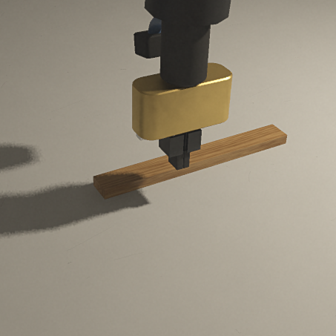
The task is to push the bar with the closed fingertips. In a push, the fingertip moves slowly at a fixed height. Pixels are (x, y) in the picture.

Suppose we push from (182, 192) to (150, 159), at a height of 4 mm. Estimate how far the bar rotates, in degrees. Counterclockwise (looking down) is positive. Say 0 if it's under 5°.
-22
